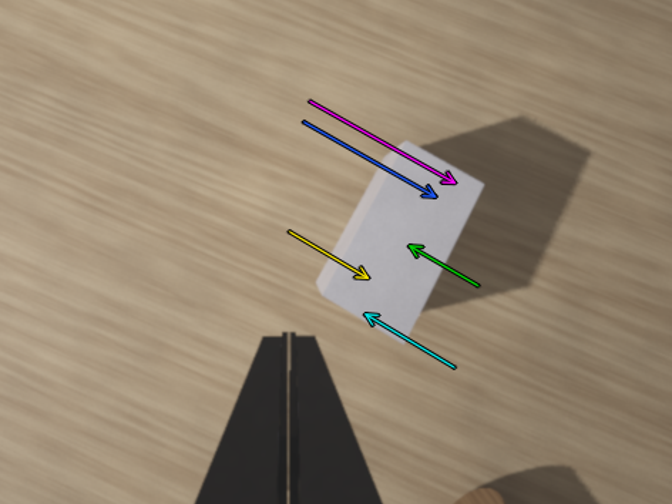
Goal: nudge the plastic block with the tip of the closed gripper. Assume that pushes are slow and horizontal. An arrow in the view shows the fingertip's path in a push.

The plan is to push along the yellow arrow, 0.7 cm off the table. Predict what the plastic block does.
It slides, and turns counterclockwise by about 45° (seen from above).
